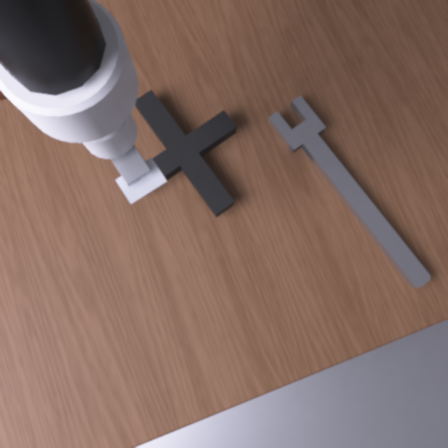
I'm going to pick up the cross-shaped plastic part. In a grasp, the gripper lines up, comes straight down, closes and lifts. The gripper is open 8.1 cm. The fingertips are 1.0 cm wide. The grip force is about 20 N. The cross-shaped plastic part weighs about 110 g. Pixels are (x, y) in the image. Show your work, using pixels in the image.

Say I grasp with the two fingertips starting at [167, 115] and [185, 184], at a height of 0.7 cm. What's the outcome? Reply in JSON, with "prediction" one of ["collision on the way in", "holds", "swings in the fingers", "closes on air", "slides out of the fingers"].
Way in: a finger hits the cross-shaped plastic part at [165, 108].
Answer: {"prediction": "collision on the way in"}
